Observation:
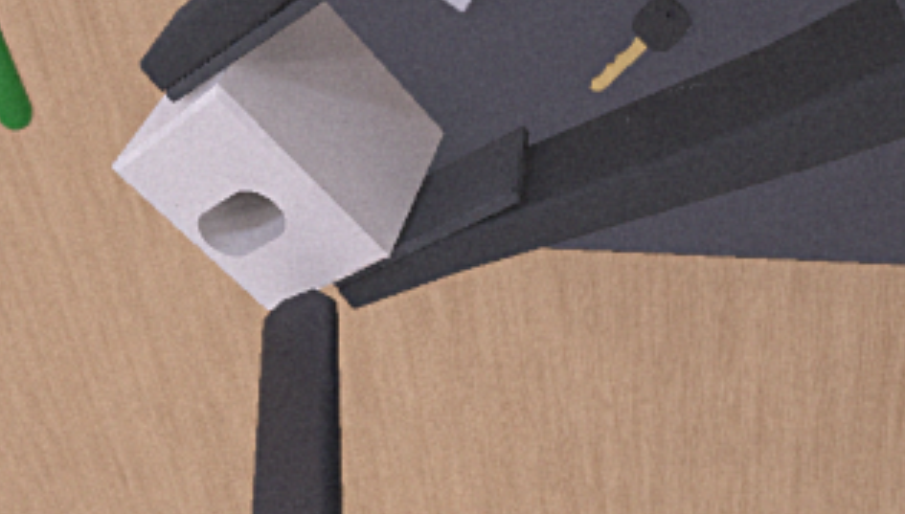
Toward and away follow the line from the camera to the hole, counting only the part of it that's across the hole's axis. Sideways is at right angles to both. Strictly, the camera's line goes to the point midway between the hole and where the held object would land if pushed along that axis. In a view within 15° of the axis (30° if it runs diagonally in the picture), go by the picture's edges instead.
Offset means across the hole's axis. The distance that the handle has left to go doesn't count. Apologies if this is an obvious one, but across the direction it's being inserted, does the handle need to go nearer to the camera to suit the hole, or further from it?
nearer
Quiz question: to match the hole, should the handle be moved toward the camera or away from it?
Toward it
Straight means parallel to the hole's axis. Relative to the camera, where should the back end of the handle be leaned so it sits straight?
Away from the camera
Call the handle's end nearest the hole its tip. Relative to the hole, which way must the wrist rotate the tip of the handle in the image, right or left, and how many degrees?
Right, 15.4 degrees
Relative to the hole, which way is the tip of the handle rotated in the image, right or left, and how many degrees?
Left, 15.4 degrees
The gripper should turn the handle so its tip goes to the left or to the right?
So the tip goes to the right.
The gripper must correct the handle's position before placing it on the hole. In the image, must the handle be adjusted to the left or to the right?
To the left
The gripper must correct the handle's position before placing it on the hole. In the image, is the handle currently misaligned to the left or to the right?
To the right
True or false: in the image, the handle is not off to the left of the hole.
True
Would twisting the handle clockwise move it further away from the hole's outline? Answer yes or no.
Yes
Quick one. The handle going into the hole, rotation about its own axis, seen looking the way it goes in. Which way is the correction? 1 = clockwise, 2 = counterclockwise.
2
